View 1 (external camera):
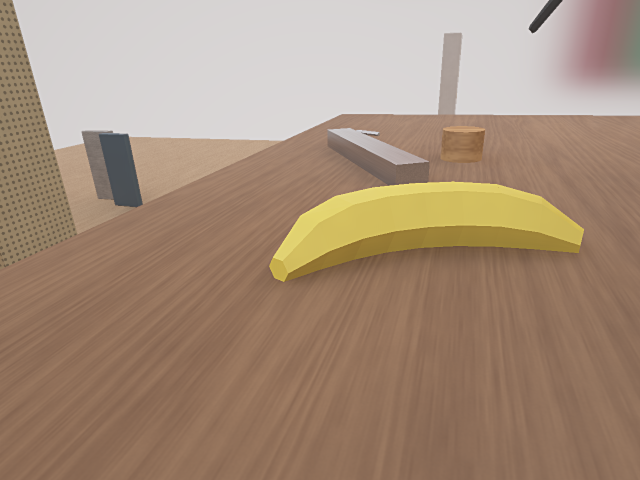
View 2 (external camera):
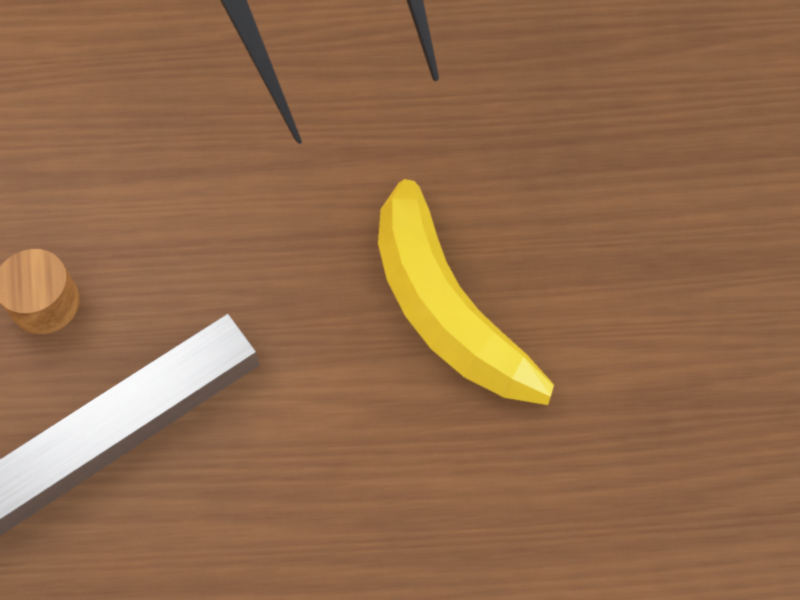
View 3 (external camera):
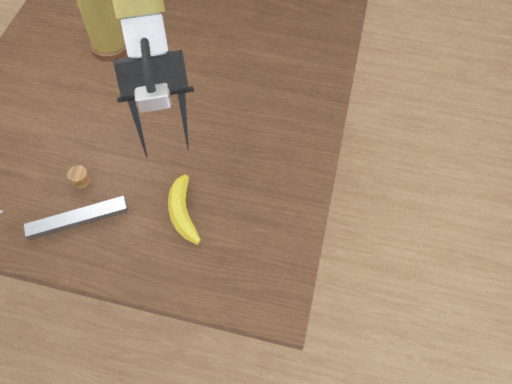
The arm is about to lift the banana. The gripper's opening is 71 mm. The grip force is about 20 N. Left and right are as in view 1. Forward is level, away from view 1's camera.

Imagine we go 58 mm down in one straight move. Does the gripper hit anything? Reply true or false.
false
